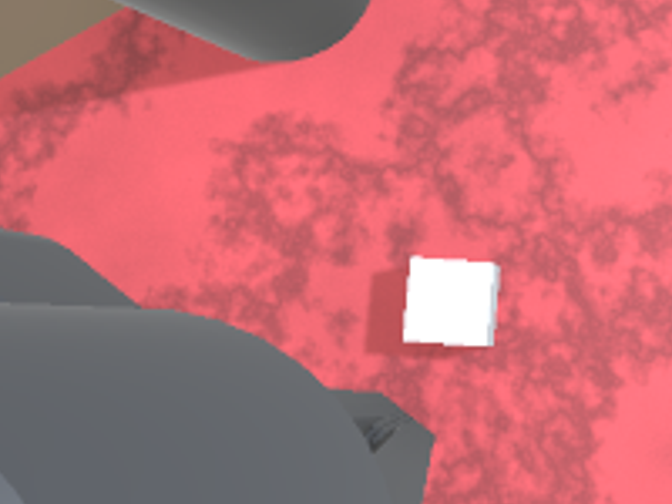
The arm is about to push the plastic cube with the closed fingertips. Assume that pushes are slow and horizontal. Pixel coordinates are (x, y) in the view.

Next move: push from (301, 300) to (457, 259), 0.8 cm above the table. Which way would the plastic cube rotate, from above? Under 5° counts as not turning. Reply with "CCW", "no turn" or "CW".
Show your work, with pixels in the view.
In the view, it goes mostly right.
The center of mass is at (453, 302).
The push's line passes above the center of mass.
Pushing right, above the center of mass, turns it clockwise.
Answer: CW
